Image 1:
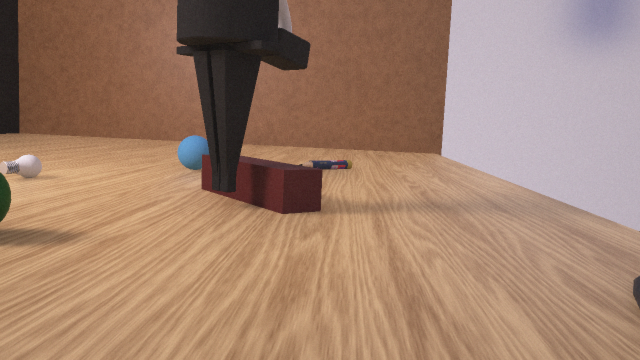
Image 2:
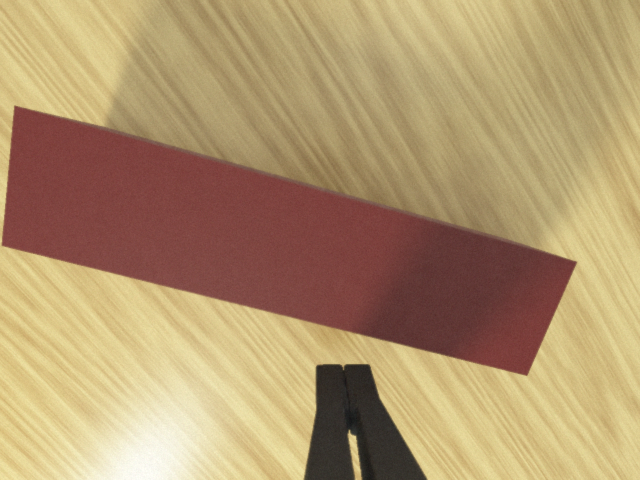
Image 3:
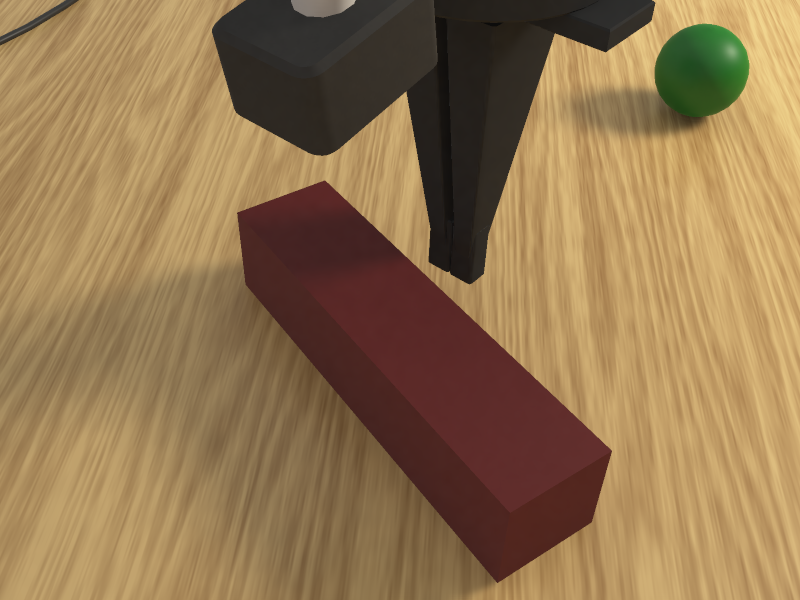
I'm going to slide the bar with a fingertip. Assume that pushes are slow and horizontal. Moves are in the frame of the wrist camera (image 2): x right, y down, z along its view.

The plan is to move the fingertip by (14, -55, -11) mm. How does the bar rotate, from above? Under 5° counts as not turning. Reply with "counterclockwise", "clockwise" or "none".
counterclockwise
